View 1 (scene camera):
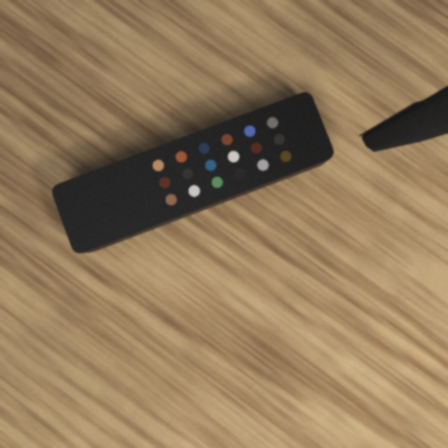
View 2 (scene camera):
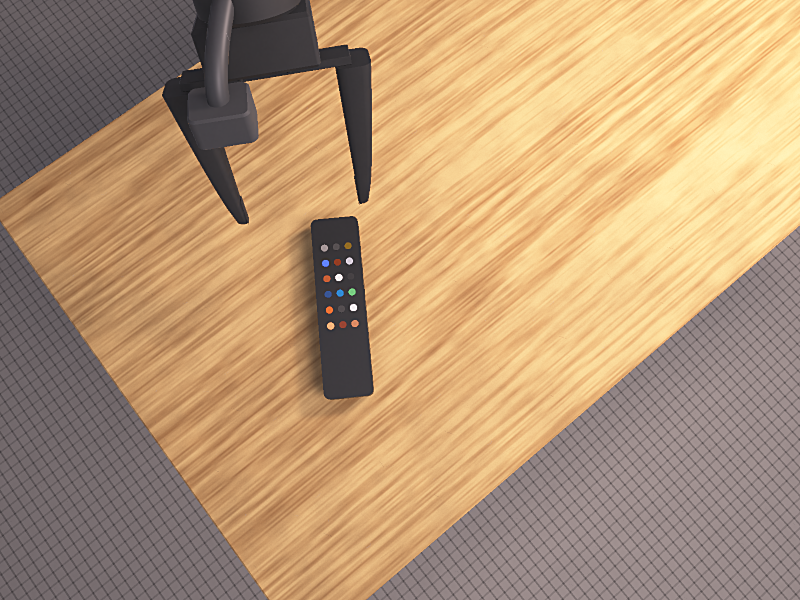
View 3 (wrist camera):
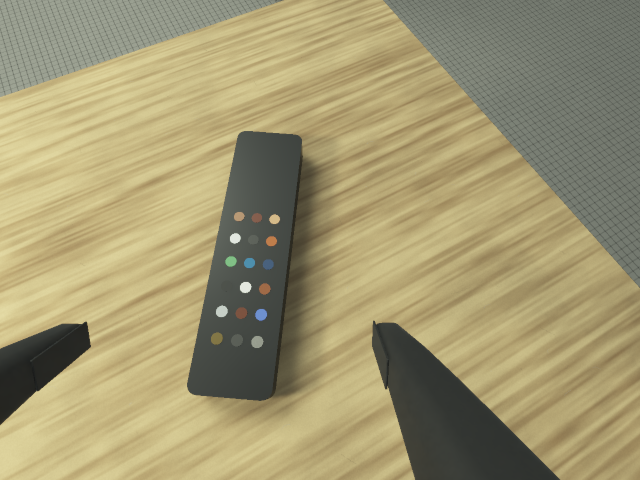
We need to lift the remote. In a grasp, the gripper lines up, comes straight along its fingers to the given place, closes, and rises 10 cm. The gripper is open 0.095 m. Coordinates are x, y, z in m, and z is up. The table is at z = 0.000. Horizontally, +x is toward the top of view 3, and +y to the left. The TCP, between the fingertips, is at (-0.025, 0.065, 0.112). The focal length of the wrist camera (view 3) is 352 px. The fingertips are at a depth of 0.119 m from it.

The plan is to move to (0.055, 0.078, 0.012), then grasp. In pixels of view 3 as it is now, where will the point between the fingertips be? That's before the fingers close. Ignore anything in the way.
(254, 232)

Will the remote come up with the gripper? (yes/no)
yes

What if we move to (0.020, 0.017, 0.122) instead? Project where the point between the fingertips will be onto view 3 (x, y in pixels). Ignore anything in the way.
(369, 202)

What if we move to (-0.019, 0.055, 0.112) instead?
(262, 316)
